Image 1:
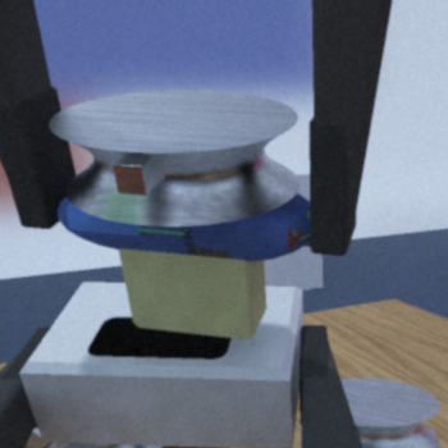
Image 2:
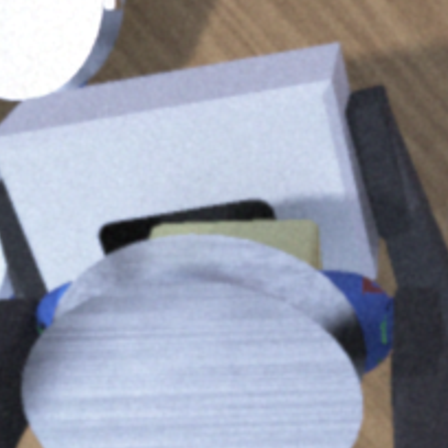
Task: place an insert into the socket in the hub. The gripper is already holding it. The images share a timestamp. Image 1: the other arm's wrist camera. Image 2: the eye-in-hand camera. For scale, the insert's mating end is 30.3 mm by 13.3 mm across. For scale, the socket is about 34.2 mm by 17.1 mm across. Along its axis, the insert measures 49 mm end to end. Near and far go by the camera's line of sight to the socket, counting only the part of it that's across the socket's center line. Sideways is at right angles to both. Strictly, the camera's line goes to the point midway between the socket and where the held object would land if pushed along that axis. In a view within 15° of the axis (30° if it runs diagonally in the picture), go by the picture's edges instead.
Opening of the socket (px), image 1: (163, 337)
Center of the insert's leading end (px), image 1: (201, 318)
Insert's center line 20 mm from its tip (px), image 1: (191, 245)
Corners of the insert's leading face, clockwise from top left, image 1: (155, 299), (265, 310), (251, 339), (135, 326)
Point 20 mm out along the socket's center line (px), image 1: (150, 266)
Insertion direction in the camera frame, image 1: [0.00, 0.82, 0.57]
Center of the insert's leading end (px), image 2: (240, 252)
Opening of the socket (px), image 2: (193, 250)
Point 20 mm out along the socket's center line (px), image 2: (173, 302)
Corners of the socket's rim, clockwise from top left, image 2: (92, 224), (270, 195), (292, 275), (121, 302)
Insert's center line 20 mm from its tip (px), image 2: (223, 306)
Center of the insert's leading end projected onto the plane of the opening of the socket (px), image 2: (244, 239)
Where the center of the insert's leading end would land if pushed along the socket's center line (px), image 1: (203, 336)

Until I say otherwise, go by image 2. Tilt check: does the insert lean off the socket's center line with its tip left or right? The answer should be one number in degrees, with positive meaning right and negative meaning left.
0.0

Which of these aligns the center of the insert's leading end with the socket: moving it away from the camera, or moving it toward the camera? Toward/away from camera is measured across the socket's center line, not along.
Away

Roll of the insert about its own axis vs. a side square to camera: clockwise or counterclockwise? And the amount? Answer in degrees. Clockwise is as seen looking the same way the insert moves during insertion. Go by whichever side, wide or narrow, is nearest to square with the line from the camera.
21.7° counterclockwise

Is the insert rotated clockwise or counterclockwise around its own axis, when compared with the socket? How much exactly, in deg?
8.1° clockwise

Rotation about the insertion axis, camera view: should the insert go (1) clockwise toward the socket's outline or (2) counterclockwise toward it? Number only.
2

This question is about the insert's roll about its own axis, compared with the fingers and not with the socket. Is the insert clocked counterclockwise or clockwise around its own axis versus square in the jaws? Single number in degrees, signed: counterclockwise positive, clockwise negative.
0.4
